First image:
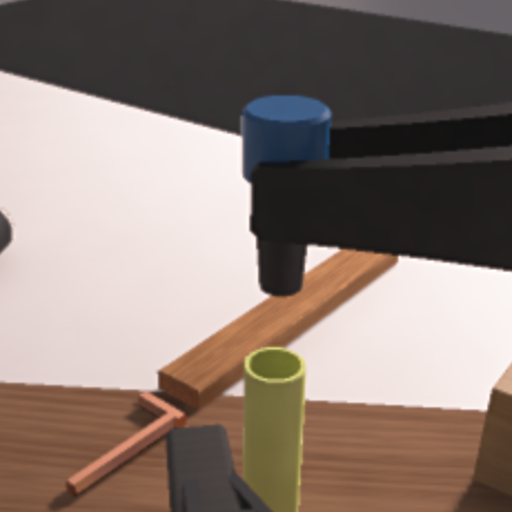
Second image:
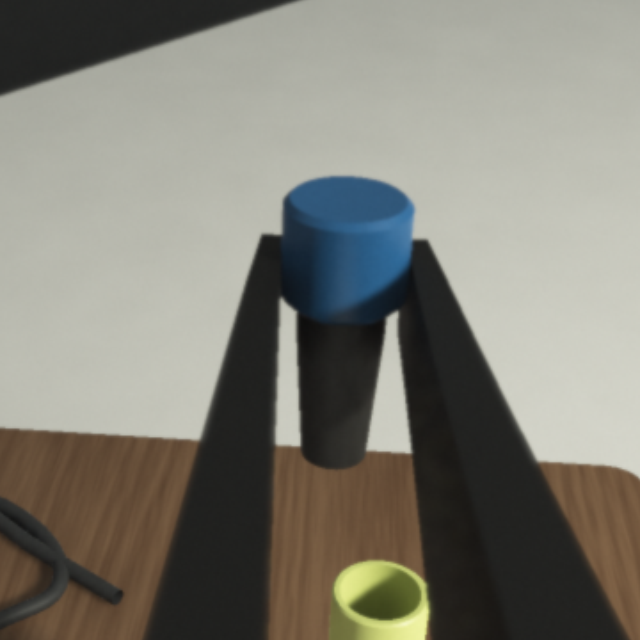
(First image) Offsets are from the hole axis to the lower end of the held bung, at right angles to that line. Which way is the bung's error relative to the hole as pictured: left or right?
Right
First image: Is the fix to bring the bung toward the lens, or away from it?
Away from the lens, 9.7 mm.
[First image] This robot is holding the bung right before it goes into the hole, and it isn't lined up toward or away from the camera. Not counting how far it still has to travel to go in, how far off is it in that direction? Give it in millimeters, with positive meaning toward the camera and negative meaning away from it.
+9.7 mm
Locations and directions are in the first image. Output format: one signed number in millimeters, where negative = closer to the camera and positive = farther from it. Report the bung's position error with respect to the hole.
-9.7
